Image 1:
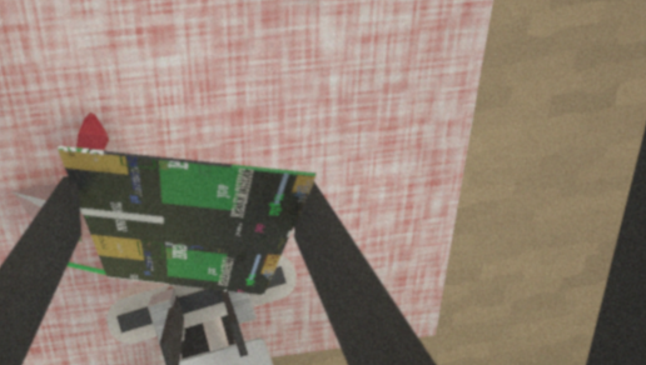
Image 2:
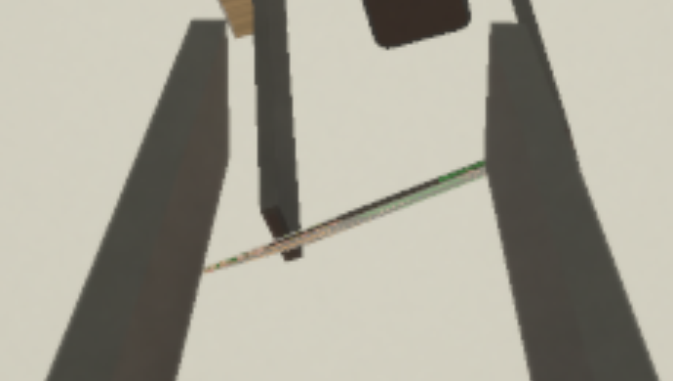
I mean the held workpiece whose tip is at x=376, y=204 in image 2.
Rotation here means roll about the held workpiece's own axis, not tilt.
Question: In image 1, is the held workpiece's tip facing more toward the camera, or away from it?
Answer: Away

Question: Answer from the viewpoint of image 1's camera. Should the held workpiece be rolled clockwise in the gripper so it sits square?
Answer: No
